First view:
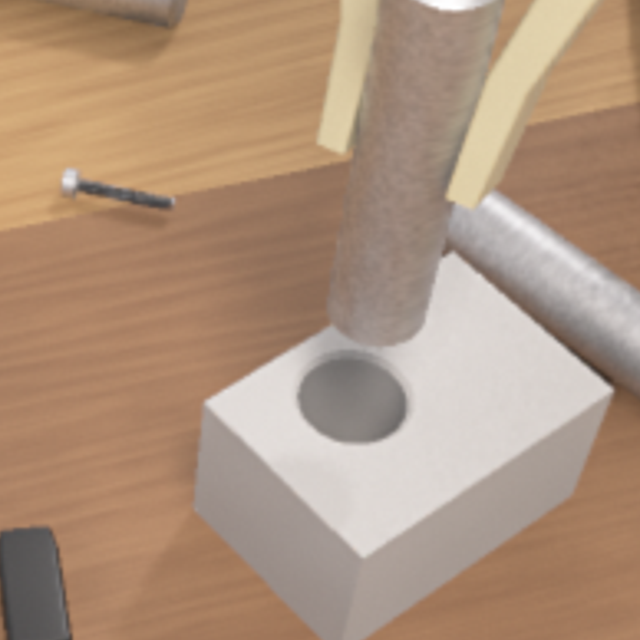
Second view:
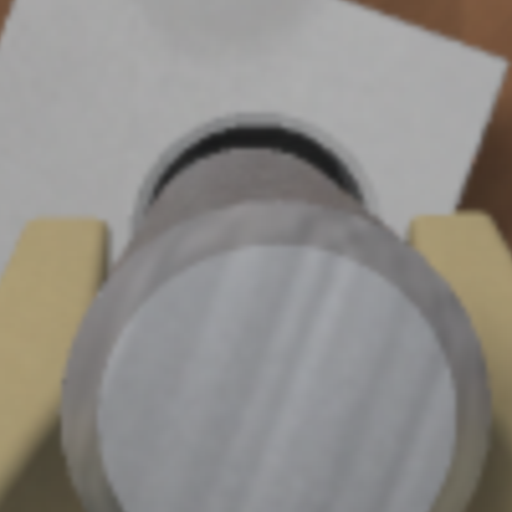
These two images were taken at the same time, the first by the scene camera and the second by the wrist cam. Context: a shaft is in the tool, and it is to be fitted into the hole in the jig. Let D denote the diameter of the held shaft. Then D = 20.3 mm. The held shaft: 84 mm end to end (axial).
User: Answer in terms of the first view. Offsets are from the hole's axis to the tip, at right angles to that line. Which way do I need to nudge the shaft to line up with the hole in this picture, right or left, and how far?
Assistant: Left, 0.9 mm
